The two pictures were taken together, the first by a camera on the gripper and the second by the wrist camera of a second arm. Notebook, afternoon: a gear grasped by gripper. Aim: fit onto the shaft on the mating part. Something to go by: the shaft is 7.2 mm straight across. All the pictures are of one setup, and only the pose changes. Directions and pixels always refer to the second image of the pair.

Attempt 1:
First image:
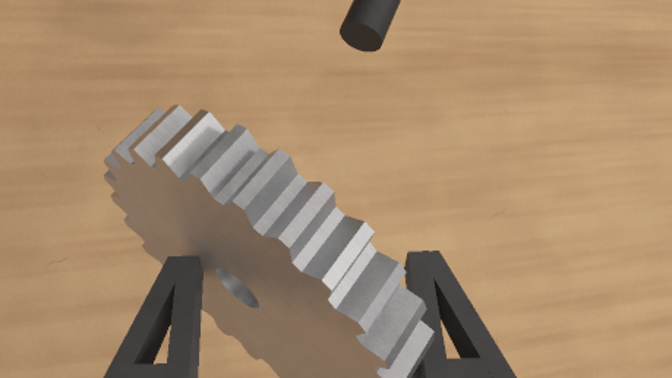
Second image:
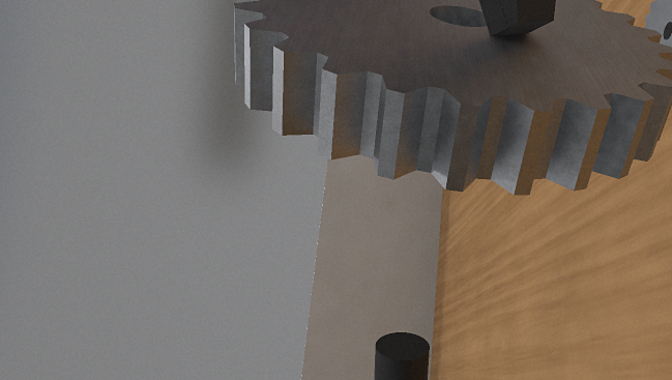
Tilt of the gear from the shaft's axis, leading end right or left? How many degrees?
Left, 5°

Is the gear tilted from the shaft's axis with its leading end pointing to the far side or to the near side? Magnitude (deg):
Far side, 14°

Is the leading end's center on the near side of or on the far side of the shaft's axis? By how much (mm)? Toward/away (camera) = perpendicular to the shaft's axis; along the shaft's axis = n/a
Far side, 2.9 mm

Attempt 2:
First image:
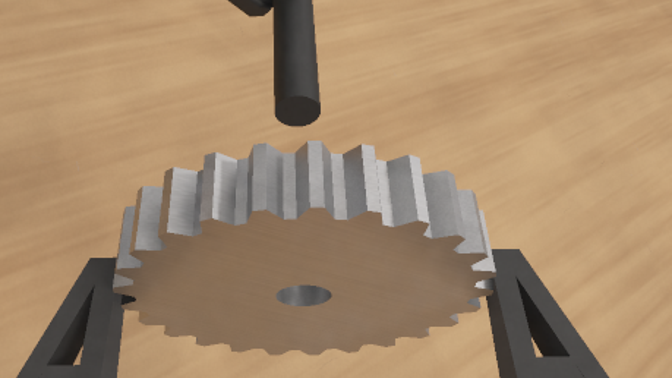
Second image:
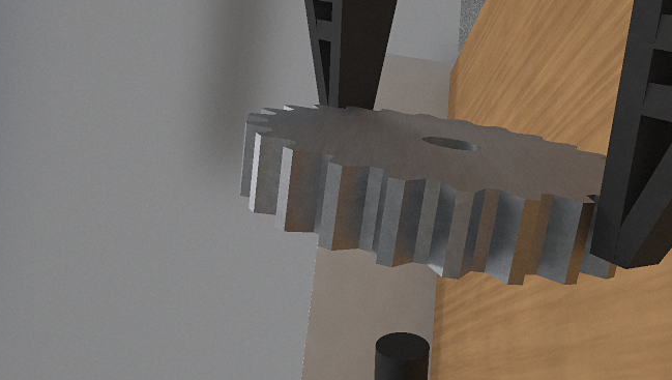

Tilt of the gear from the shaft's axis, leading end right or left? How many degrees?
Left, 6°

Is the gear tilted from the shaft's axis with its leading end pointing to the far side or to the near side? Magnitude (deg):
Near side, 4°

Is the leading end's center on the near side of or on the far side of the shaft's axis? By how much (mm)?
Far side, 2.9 mm

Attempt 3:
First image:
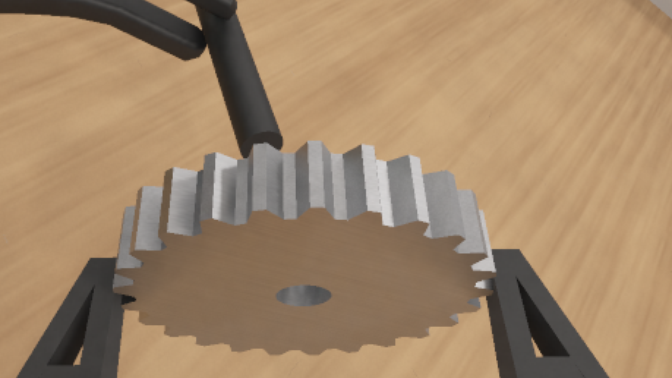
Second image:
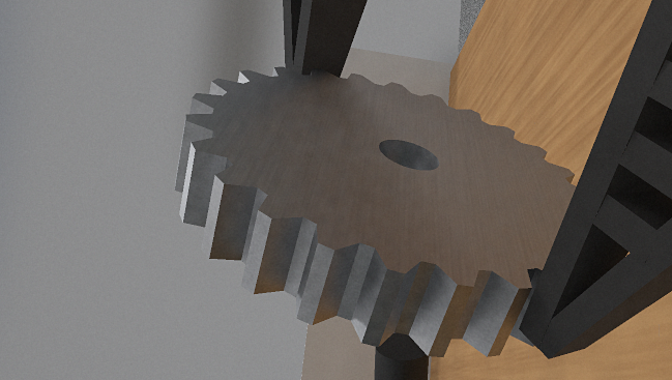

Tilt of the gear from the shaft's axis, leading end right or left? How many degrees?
Left, 14°

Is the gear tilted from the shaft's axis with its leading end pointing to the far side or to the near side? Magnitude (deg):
Far side, 9°

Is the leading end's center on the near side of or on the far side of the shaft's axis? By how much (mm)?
Near side, 0.6 mm

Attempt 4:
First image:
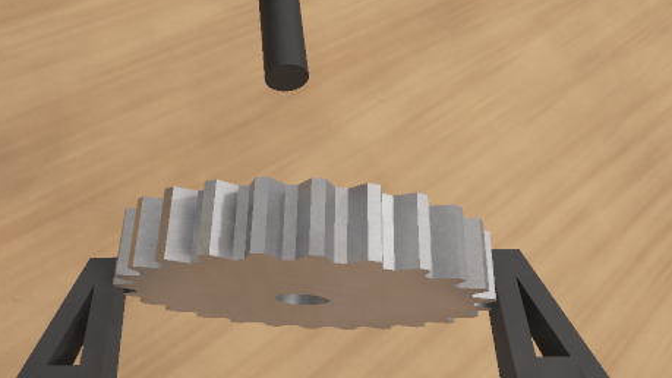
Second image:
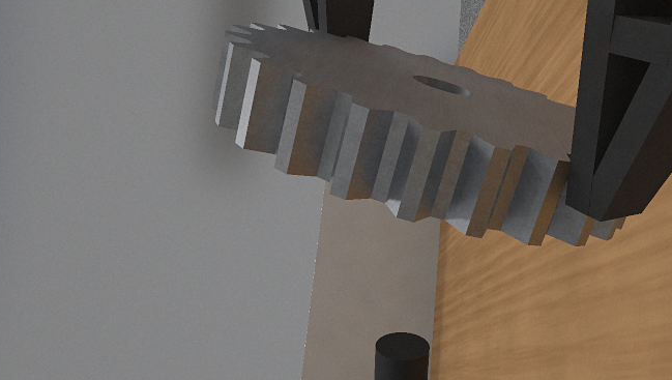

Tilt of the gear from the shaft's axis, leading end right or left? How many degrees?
Left, 13°

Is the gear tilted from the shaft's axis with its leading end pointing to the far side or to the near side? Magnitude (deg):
Far side, 1°

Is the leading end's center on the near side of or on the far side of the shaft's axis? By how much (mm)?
Far side, 1.1 mm
